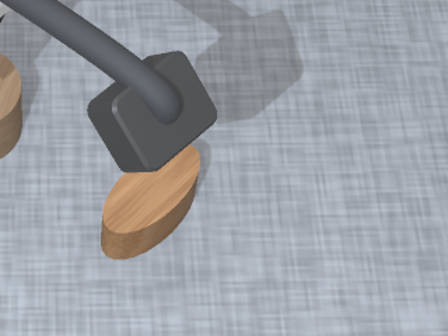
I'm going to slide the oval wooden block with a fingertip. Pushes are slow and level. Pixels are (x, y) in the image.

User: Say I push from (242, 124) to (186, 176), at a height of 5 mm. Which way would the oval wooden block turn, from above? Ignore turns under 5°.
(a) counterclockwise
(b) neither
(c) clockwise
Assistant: b
